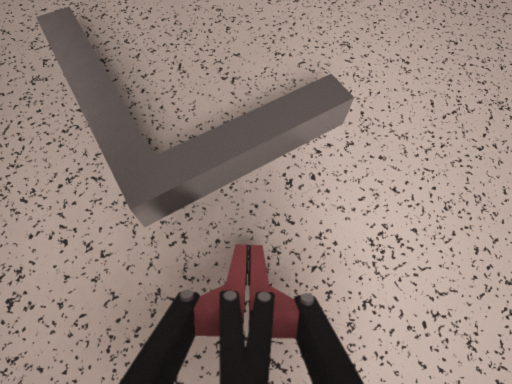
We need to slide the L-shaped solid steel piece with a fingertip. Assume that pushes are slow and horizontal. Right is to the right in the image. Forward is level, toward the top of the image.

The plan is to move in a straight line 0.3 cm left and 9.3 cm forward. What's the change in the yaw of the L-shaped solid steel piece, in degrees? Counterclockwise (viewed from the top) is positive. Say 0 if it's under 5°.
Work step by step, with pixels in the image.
The push goes from [248, 255] to [244, 103].
In the image, it goes mostly up.
The center of mass is at [167, 119].
The push's line passes right of the center of mass.
Pushing up, right of the center of mass, turns it counterclockwise.
Answer: 22
